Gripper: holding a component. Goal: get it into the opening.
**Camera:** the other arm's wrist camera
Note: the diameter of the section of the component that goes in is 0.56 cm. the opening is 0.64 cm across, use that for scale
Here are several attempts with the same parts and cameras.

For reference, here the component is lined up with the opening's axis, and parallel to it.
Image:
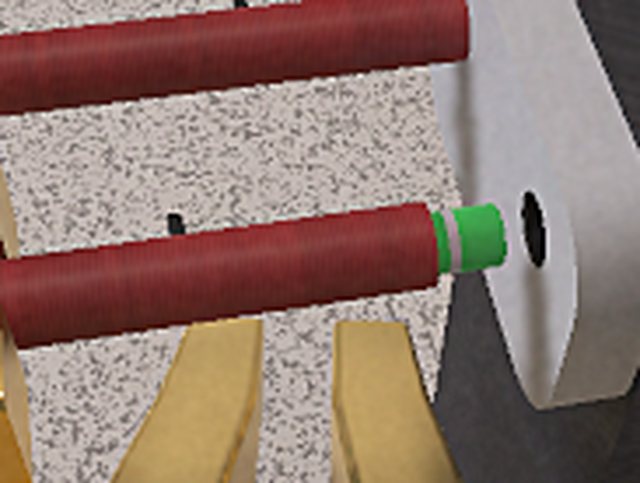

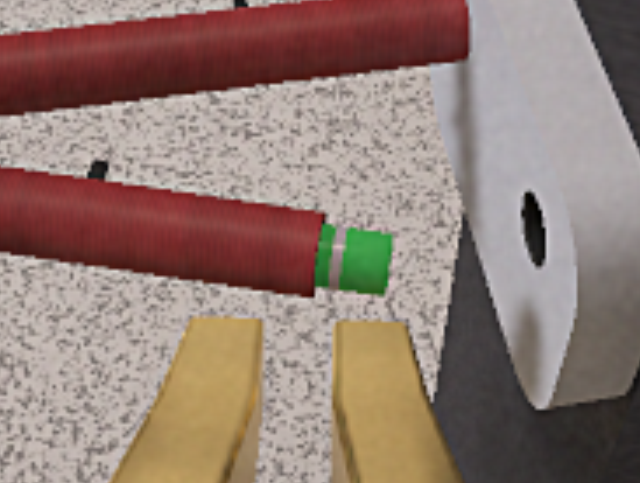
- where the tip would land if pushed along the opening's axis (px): (531, 245)

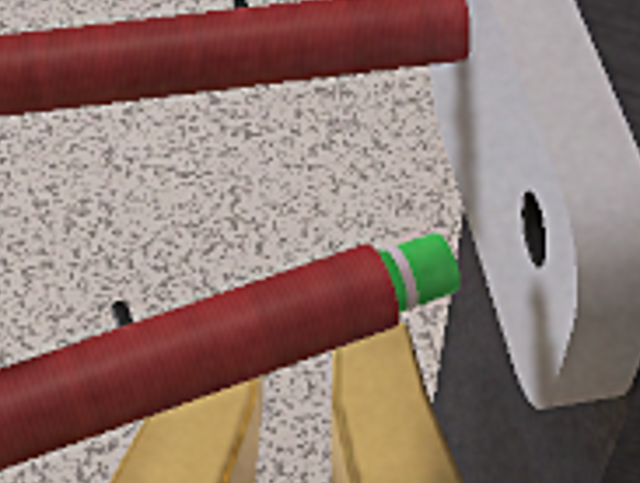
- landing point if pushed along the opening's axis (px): (536, 248)

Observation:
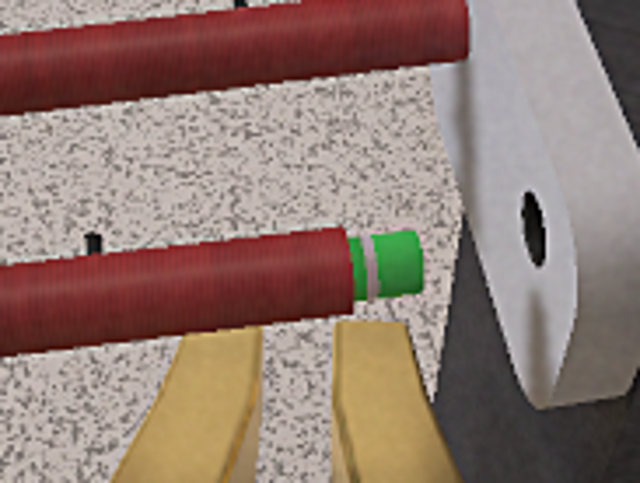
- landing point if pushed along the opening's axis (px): (535, 244)

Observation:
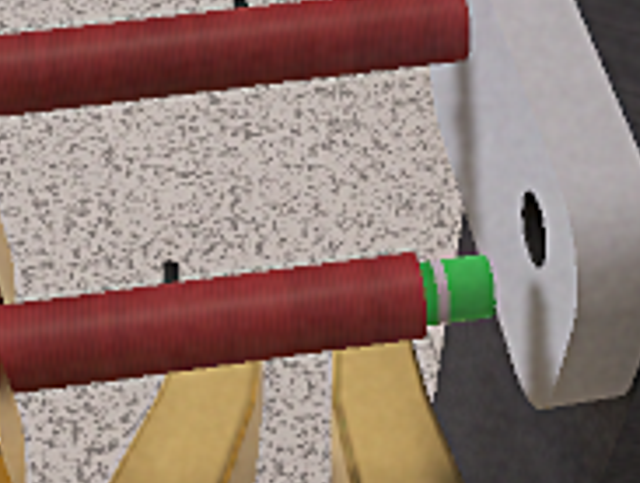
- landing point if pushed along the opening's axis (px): (537, 278)
